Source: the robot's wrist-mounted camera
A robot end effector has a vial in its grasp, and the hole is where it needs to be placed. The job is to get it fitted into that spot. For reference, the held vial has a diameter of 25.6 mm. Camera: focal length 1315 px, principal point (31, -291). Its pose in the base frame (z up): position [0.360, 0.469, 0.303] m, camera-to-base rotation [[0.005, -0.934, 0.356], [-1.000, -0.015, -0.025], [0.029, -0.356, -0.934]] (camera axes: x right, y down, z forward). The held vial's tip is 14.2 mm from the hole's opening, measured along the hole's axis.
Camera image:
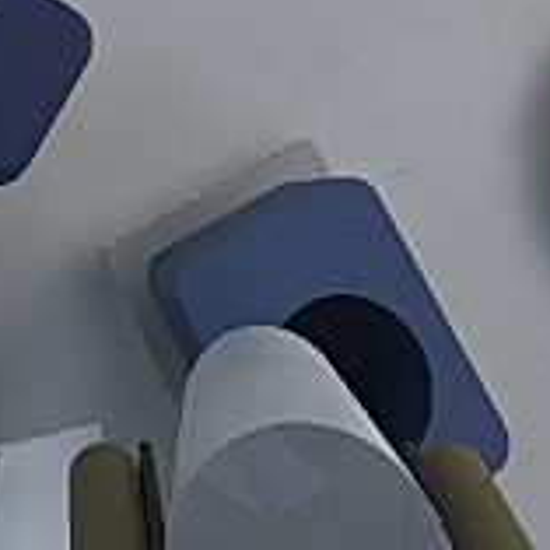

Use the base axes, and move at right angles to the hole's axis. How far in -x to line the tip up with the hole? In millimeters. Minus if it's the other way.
-2

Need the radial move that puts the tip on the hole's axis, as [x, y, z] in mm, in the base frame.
[2.5, -17.1, 0.0]

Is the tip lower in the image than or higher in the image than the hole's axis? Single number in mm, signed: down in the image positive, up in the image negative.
2

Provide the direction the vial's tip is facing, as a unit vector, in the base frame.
[0.01, -0.15, -0.99]

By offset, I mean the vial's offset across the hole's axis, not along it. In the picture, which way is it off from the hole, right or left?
left

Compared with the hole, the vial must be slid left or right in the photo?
Right

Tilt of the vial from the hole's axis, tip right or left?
Right
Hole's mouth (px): (349, 386)
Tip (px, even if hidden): (265, 414)
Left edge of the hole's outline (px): (265, 386)
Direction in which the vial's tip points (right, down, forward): [0.13, 0.35, 0.93]
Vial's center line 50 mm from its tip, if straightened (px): (345, 474)
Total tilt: 9°
